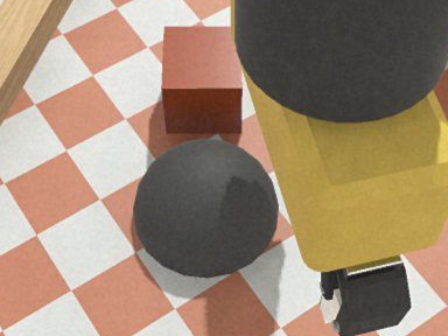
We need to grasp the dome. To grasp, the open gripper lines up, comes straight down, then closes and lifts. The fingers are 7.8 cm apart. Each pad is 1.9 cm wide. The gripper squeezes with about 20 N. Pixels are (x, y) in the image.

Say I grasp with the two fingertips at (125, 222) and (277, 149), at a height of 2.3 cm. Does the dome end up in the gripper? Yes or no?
No
